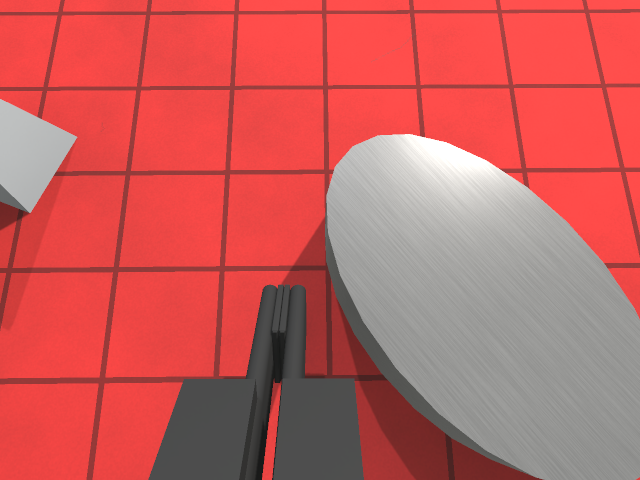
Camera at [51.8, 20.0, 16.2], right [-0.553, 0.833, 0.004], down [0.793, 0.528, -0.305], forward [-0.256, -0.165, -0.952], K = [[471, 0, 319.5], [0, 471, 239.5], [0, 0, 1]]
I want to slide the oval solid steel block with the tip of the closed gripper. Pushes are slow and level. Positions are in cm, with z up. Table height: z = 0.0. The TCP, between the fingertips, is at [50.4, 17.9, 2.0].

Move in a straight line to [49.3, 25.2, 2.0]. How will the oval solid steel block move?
It slides, and turns counterclockwise by about 20° (seen from above).
